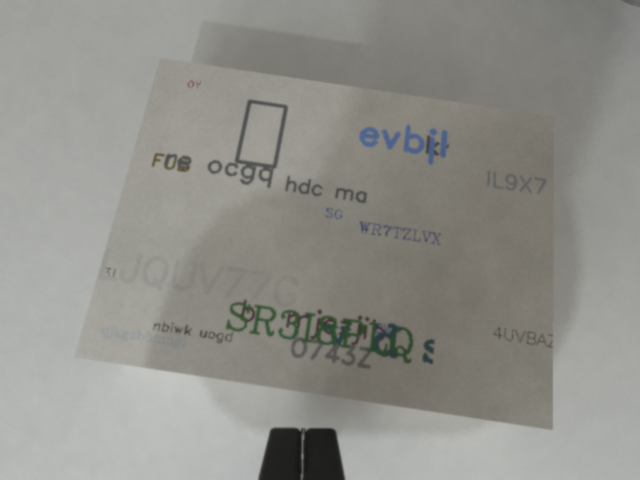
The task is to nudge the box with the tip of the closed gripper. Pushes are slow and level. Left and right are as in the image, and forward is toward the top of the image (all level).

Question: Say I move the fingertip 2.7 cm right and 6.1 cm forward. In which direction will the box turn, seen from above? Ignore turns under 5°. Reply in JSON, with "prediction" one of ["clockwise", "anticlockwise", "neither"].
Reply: {"prediction": "anticlockwise"}

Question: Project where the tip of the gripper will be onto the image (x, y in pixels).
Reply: [379, 265]

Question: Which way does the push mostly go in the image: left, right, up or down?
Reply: up

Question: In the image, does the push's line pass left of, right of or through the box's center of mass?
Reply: Right of it

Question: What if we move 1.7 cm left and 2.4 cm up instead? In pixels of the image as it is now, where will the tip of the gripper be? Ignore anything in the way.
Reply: [238, 473]
